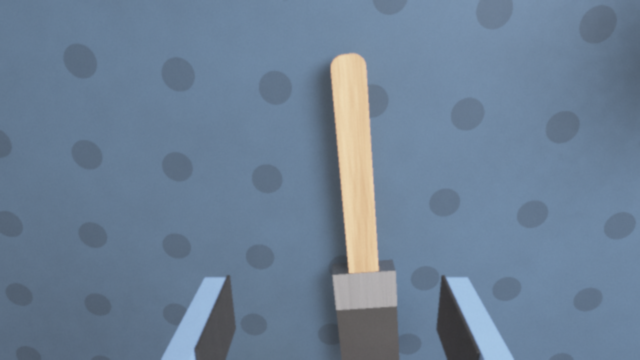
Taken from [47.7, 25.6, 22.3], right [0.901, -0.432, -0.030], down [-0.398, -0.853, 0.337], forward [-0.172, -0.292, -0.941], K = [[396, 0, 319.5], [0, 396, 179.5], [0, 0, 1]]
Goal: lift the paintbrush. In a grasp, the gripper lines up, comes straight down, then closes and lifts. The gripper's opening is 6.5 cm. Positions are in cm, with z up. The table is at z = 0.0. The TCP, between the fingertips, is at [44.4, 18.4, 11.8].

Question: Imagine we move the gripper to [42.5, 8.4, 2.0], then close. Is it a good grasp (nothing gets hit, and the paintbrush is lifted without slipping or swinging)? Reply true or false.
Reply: false

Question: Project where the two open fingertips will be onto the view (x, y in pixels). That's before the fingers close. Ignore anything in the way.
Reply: [321, 336] and [425, 336]

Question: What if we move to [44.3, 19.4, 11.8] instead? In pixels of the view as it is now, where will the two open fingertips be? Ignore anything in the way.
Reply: [213, 278] and [423, 278]
